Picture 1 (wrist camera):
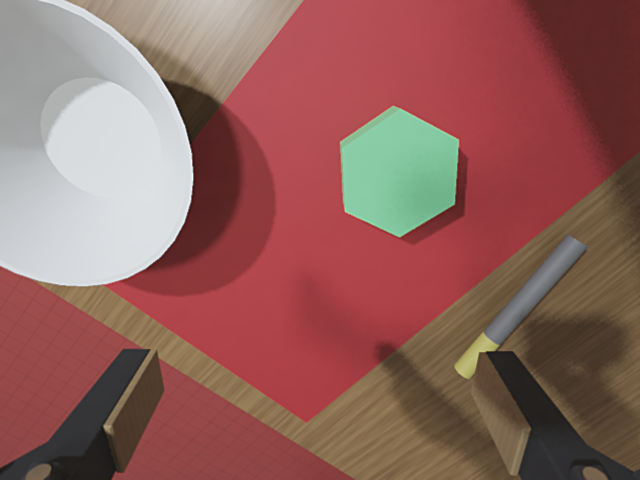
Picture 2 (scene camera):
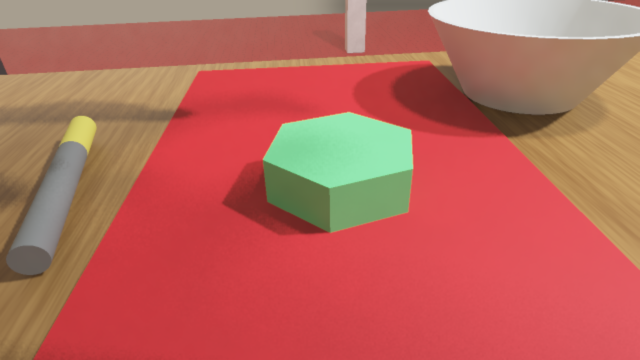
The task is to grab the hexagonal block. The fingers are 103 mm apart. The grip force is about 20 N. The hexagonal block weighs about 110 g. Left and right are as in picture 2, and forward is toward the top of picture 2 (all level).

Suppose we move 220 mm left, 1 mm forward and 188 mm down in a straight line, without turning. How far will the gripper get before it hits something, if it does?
About 267 mm
